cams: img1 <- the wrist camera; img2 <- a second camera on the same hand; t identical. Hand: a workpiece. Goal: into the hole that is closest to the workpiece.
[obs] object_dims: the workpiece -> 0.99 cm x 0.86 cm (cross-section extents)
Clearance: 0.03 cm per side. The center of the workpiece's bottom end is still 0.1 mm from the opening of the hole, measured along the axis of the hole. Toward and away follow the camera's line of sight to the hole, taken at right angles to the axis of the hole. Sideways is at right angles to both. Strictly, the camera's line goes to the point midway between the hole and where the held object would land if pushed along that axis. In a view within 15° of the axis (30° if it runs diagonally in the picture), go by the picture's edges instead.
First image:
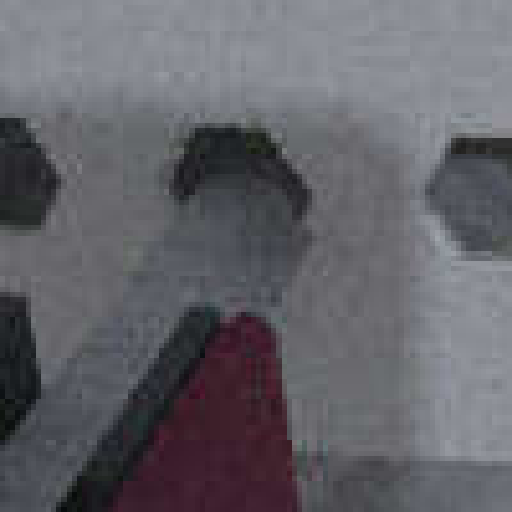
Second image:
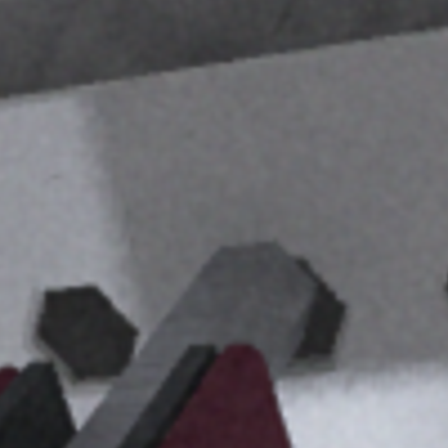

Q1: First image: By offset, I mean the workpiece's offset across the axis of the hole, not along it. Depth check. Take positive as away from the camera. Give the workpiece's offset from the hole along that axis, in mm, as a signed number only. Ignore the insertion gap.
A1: +1.6
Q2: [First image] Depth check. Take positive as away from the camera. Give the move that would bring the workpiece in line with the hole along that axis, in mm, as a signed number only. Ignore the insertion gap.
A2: -1.6
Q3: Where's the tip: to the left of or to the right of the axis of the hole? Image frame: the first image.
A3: right
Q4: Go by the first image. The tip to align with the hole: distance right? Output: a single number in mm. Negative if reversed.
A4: -2.4
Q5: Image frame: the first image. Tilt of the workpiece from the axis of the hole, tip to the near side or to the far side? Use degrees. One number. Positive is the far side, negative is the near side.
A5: 0
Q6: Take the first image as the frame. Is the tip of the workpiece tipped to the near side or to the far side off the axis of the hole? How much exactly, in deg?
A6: 0°
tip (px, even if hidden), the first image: (249, 231)
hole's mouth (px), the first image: (233, 193)
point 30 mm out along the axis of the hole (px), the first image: (80, 409)
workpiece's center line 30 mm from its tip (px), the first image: (103, 454)
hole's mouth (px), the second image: (282, 318)
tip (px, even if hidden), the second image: (262, 290)
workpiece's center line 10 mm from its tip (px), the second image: (225, 345)
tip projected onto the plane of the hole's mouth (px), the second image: (263, 289)
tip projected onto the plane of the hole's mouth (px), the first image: (249, 230)
